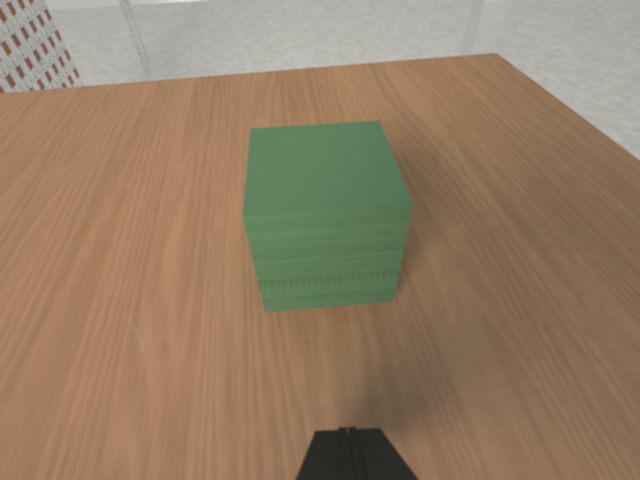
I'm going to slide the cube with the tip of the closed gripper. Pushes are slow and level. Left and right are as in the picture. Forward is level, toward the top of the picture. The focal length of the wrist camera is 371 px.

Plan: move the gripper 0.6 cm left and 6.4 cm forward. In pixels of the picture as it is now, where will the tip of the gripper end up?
(324, 262)

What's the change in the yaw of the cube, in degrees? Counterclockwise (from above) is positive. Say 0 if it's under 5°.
0

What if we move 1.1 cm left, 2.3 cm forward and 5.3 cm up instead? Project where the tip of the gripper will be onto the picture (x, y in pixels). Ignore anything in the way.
(295, 247)

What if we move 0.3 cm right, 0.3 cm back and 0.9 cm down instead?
(358, 471)
